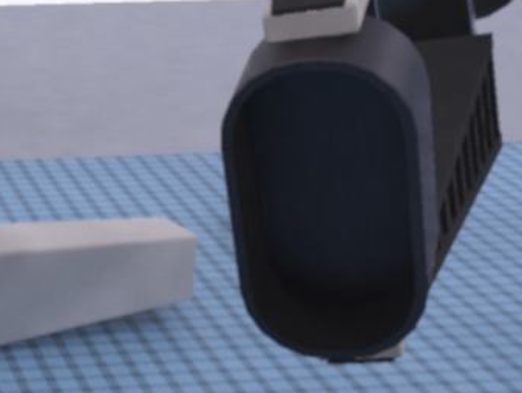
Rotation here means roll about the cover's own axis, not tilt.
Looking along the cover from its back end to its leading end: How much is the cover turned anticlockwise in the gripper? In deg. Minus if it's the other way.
3
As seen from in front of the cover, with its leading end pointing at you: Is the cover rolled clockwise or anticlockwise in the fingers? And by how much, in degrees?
3 deg clockwise
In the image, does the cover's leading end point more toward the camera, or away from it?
Toward
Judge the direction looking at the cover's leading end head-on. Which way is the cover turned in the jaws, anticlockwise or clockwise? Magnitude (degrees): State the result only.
3 deg clockwise
